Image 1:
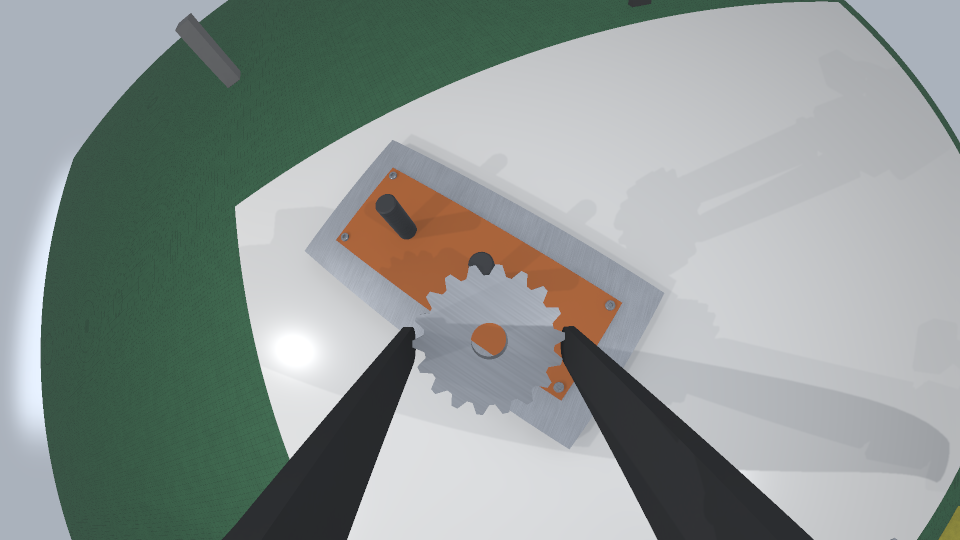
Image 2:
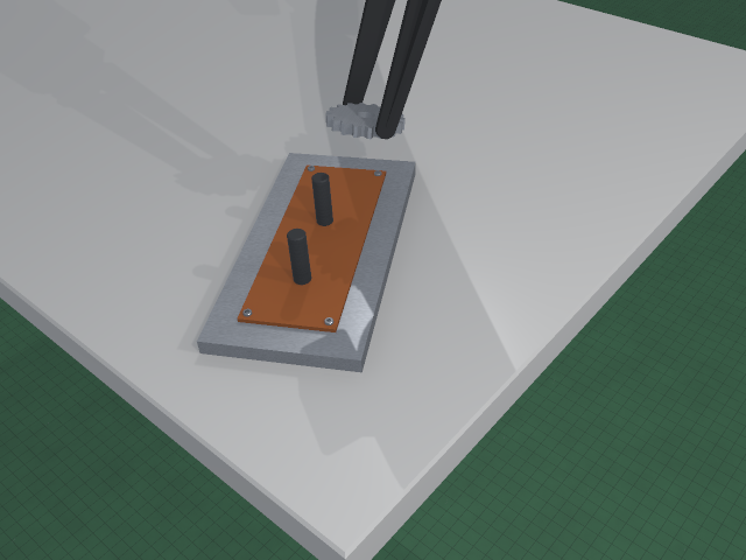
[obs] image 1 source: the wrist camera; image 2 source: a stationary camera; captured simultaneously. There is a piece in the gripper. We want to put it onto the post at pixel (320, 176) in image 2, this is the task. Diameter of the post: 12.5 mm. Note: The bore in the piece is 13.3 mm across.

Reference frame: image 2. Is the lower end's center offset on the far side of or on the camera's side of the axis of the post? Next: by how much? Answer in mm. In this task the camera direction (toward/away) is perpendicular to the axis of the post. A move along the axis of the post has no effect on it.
far side, 20 mm

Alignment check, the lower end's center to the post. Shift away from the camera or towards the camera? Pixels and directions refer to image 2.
towards

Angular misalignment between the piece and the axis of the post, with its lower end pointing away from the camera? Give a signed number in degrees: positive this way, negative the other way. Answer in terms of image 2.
-12

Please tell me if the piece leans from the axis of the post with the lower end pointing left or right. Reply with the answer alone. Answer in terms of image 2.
left

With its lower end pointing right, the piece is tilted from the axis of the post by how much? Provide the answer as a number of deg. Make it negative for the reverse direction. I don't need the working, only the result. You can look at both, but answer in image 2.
-8
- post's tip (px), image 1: [480, 263]
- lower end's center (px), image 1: [488, 339]
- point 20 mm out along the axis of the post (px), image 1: [474, 249]
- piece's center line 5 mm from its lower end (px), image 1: [489, 340]
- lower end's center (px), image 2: [364, 125]
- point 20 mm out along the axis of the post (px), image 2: [317, 152]
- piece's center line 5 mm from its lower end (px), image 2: [365, 118]
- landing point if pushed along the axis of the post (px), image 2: [366, 157]
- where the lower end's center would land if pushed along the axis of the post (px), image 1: [495, 345]

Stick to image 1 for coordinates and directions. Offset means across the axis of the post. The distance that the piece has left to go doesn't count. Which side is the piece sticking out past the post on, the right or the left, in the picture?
right

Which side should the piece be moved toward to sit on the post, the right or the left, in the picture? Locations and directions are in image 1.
left
